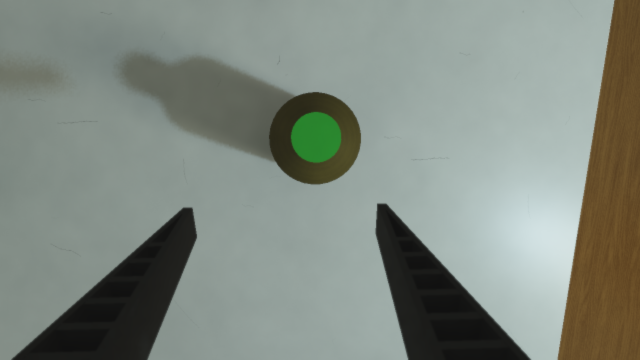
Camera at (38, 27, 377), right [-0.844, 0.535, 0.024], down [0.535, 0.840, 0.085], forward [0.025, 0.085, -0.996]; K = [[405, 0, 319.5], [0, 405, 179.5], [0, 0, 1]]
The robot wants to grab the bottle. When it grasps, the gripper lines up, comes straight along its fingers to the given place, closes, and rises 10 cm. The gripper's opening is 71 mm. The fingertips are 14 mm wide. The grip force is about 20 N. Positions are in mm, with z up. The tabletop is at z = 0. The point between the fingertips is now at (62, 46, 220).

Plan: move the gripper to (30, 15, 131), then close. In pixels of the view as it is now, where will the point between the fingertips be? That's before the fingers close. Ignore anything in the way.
(311, 120)

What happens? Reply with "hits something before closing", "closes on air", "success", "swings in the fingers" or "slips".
success

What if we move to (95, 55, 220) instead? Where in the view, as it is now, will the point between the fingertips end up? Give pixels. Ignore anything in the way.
(227, 282)

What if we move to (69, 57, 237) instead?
(283, 265)

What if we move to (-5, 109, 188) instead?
(478, 241)

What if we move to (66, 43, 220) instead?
(273, 217)
